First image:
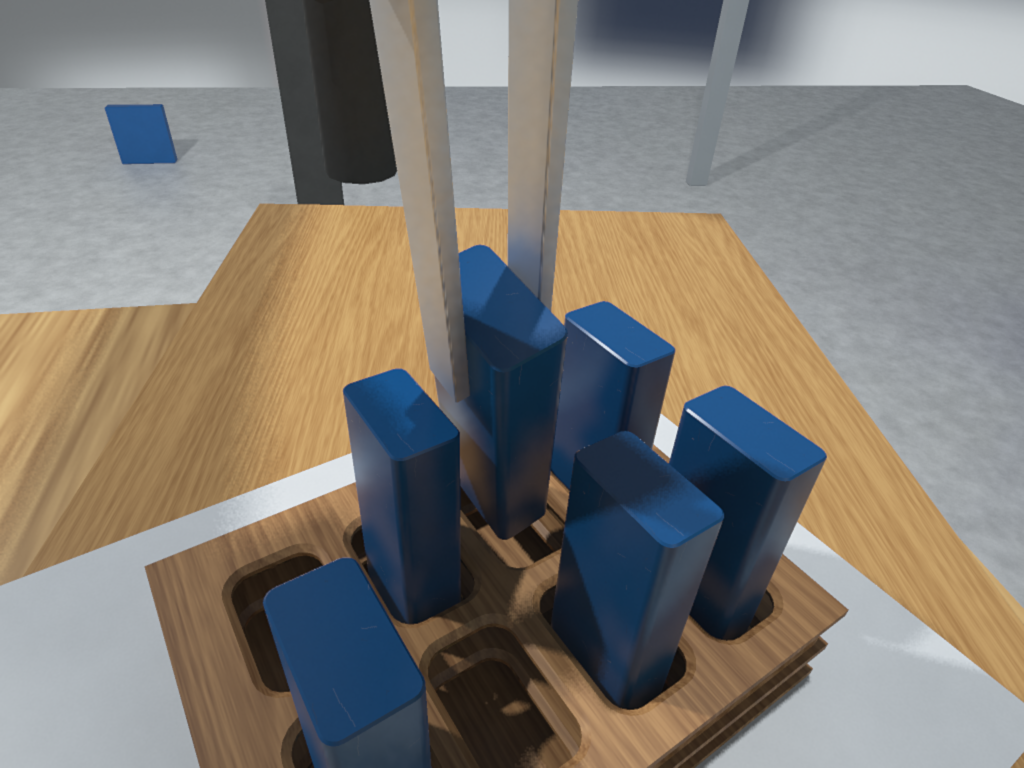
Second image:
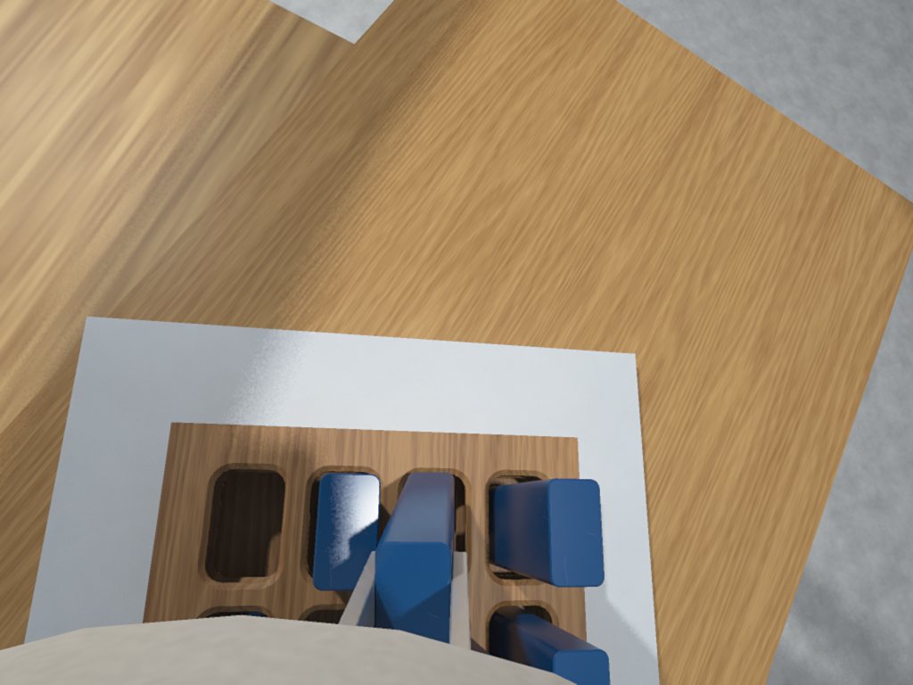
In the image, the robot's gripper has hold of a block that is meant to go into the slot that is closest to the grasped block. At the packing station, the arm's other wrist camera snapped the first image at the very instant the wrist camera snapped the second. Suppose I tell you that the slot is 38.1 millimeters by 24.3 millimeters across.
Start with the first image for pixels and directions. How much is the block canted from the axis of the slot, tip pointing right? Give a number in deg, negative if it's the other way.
1
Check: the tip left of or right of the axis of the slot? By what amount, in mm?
Left, 4.5 mm
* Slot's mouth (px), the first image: (510, 509)
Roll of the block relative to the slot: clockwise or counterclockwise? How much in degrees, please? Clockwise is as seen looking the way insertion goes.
Counterclockwise, 2°
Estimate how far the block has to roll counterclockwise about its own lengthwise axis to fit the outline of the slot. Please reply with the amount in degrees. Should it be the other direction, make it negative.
-2
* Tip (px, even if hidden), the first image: (496, 488)
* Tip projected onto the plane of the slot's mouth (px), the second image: (427, 514)
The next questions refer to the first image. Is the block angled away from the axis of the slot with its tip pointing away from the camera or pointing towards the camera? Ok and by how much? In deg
Away, 18°
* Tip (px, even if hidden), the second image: (430, 514)
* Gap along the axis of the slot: 7.1 mm
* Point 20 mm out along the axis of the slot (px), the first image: (513, 462)
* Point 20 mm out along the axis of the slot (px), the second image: (444, 527)
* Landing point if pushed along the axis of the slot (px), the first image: (495, 504)
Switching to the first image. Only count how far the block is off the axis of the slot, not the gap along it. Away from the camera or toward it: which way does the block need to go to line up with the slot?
toward
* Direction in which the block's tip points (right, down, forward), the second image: [0.00, 0.03, 1.00]
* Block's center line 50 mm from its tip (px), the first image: (493, 396)
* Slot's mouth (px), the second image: (434, 525)
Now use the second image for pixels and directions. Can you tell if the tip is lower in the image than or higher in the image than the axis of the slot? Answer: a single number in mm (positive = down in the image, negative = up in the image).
-4.0
